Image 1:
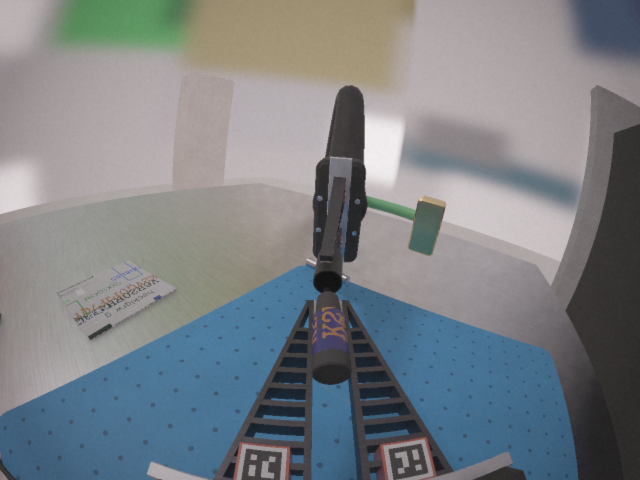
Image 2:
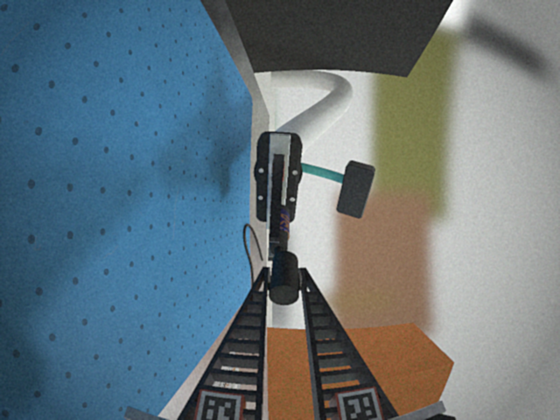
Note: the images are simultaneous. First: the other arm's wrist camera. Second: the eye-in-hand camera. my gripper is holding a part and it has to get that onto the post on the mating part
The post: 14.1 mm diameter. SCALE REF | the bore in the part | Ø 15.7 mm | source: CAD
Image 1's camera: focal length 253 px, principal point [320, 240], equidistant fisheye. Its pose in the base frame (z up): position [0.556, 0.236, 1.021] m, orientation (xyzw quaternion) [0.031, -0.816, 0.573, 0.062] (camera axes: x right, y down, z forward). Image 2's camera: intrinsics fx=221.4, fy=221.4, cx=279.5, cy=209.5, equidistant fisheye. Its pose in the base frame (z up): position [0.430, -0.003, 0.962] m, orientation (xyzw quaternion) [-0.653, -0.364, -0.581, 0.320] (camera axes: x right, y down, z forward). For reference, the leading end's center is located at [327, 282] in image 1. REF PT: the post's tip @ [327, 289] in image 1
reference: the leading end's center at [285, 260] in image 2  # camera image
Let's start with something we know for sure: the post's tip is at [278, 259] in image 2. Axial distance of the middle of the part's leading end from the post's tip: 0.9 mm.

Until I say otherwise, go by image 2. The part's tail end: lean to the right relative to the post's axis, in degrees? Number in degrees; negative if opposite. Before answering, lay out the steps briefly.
Leading end at [285, 260]
30 mm back along its center line: [283, 292]
If it were straight, that would be at [285, 295]
The difference has a component of 1.5 px to the left
At about 1.71 px/mm, that's 1.5 / 1.71 = 0.9 mm
Its tail end leans asin(0.9 / 30) = 2° that way, so its leading end points to the right
=> -2
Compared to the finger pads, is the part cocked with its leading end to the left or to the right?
right
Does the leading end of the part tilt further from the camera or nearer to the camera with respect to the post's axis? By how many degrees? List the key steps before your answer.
If it were straight, the part would be seen about 45° from end-on
It's seen about 40° from end-on
Its tail end leans 45 - 40 = 5° nearer to the camera, so its leading end points further from the camera
=> further, 5°
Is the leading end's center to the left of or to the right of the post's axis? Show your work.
Leading end at [285, 260], post at [278, 259]
Gap along the axis ≈ 0.9 mm
Pushed straight on, it lands at [285, 259]
Its miss has a component of 6.7 px to the right
Scale that way ≈ 1.45 px/mm
Offset = 6.7 / 1.45 = 4.6 mm
=> right
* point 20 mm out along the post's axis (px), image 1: [326, 272]
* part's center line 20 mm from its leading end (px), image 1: [329, 266]
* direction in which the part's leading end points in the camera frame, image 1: [-0.08, 0.39, -0.92]
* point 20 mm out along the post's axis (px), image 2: [277, 281]
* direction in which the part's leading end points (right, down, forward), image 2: [0.04, -0.45, 0.89]
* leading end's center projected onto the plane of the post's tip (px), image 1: [327, 283]
